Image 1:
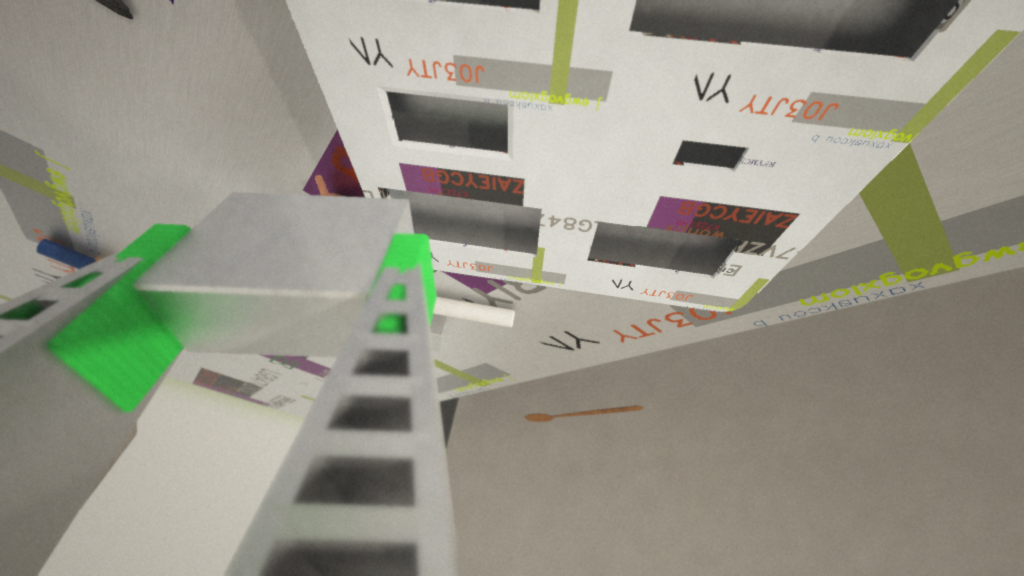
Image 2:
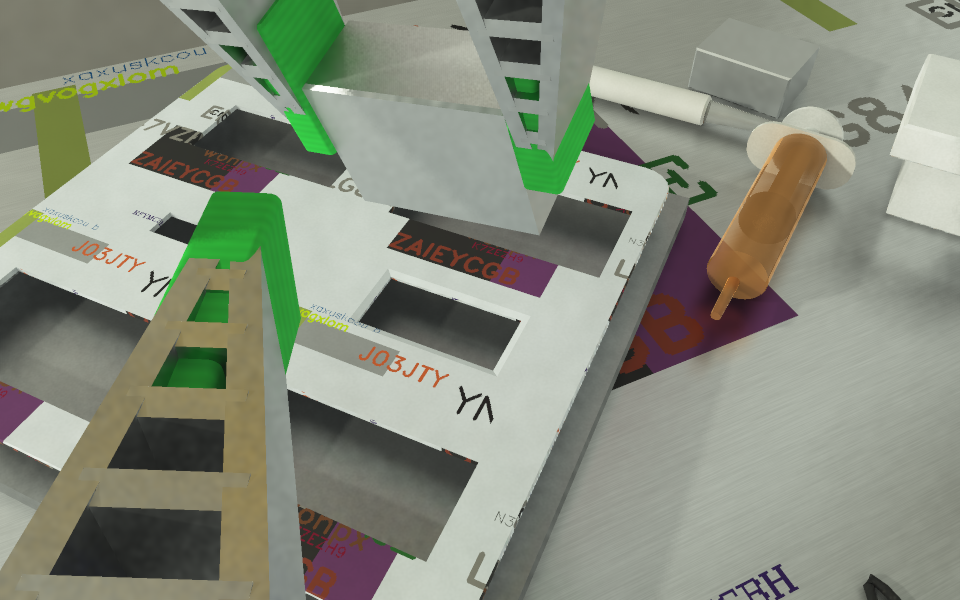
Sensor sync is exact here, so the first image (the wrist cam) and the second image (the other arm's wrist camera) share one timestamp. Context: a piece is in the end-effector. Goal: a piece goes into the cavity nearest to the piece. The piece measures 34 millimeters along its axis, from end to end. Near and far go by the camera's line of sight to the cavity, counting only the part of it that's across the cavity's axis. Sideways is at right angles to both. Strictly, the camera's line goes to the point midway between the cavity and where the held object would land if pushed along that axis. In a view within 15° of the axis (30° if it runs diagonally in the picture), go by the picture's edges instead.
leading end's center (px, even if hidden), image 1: [332, 227]
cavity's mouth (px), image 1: [448, 125]
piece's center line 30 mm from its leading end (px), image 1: [278, 313]
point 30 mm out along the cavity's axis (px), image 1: [423, 184]
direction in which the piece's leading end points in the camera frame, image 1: [0.02, -0.68, 0.74]
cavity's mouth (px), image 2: [439, 319]
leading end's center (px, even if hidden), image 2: [466, 185]
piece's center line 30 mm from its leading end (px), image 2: [424, 76]
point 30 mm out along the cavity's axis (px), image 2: [434, 240]
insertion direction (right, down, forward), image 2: [0.00, 0.68, 0.73]
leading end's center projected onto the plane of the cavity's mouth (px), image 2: [469, 358]
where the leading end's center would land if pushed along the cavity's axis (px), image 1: [405, 96]

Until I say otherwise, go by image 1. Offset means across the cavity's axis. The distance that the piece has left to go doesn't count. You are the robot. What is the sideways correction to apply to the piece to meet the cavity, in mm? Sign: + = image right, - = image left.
+16.4 mm

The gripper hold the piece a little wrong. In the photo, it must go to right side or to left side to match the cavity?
Right side

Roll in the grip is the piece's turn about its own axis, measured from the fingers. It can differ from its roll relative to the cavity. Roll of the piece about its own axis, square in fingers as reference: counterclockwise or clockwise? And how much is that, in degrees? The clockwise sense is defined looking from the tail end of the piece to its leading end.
0 degrees

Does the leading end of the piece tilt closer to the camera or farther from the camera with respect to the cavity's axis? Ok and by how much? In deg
farther, 17 degrees

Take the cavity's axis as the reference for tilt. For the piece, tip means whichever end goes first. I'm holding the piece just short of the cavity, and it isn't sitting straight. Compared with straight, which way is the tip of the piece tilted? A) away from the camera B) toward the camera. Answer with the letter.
A

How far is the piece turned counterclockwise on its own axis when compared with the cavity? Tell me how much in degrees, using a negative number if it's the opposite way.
0

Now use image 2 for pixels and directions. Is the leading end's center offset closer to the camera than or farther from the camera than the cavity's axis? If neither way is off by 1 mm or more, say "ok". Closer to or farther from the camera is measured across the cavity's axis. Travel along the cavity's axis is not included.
closer

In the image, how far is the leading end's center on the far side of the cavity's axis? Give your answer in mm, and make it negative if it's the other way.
-14.5

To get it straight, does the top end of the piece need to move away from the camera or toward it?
Away

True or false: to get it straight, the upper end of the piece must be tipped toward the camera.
False
